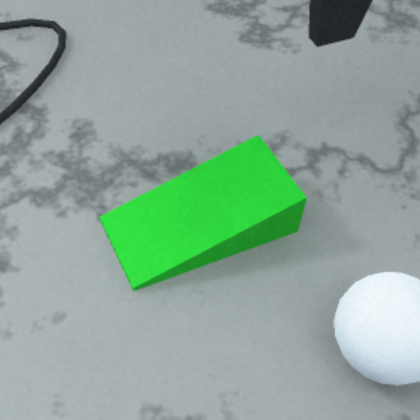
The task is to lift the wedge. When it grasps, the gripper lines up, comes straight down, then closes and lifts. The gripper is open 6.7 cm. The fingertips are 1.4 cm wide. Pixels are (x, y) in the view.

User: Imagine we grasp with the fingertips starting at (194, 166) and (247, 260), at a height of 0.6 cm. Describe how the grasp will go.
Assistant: It's held firmly, and lifts cleanly.
